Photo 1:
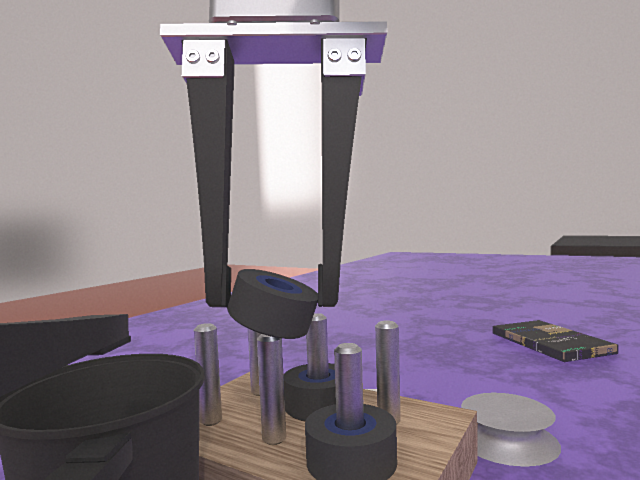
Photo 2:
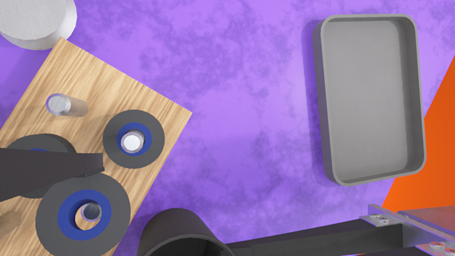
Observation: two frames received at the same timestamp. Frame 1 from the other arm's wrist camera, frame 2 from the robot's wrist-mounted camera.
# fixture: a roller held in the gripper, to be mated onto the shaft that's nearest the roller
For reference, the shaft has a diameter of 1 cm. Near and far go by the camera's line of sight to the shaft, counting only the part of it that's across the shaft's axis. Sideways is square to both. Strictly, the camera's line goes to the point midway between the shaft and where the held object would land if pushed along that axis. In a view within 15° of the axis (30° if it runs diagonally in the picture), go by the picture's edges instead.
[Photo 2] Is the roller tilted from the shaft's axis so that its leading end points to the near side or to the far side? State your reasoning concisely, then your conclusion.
Leading end at [90, 216]
10 mm back along its center line: [87, 215]
If it were straight, that would be at [85, 224]
The difference has a component of 8.6 px to the near side
At about 2.62 px/mm, that's 8.6 / 2.62 = 3.3 mm
Its back end leans asin(3.3 / 10) = 19° that way, so its leading end points to the far side
Final answer: far side
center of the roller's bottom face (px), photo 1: [267, 320]
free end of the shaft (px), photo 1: [269, 334]
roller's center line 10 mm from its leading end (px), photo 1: [275, 297]
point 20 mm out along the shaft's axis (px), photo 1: [266, 285]
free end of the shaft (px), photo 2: [91, 212]
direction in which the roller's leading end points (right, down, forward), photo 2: [-0.29, 0.33, 0.90]
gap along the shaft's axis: 5.7 mm
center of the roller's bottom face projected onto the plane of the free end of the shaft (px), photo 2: [92, 212]
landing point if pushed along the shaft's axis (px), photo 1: [268, 334]

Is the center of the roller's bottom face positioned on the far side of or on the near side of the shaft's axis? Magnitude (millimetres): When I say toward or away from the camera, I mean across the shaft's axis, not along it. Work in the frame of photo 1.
0.3 mm to the near side

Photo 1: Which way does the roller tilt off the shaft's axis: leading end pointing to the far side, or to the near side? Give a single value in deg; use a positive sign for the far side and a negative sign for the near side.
6

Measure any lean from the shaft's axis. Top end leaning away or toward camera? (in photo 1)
toward
